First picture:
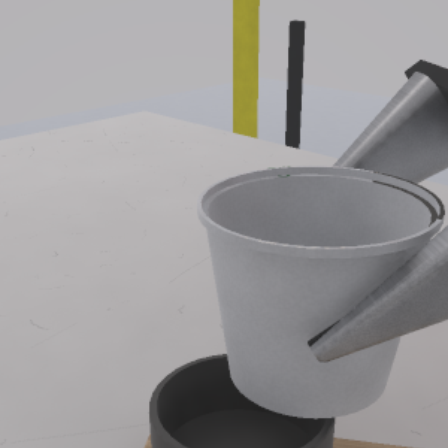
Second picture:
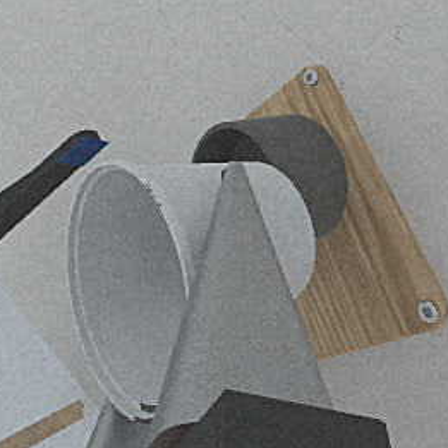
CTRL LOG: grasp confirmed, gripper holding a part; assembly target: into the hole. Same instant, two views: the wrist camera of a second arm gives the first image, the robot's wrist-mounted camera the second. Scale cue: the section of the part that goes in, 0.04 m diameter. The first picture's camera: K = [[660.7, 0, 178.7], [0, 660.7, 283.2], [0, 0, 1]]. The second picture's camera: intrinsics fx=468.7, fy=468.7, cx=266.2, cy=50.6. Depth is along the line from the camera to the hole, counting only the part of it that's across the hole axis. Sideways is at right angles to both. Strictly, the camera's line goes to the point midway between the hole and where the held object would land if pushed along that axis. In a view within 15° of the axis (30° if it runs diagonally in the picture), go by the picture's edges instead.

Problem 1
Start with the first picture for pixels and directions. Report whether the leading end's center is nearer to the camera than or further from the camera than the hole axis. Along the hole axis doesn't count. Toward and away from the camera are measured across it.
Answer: further
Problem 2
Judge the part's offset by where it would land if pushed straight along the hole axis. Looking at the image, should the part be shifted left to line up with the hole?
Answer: Yes
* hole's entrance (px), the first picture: [241, 402]
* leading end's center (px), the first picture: [306, 370]
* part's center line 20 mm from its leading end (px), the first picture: [310, 302]
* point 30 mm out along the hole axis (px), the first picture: [241, 297]
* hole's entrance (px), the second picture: [231, 193]
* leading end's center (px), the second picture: [261, 230]
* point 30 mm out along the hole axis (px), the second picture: [152, 214]
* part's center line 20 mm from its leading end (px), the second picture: [209, 250]
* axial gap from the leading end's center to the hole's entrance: 4.2 mm
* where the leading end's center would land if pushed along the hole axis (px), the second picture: [271, 226]
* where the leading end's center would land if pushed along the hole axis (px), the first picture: [305, 383]
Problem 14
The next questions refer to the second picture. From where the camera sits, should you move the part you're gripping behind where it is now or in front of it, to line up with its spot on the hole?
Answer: Behind
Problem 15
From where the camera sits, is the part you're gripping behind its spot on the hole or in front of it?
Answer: In front
